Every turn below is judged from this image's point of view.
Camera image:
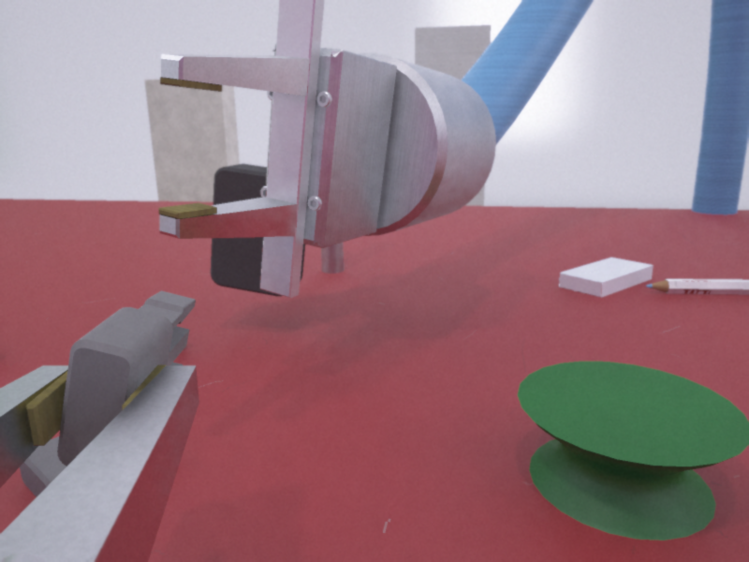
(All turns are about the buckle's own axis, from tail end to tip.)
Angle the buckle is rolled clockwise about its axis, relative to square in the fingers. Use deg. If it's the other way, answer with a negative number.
+15
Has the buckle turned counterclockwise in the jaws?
No
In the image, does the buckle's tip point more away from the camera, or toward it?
Away
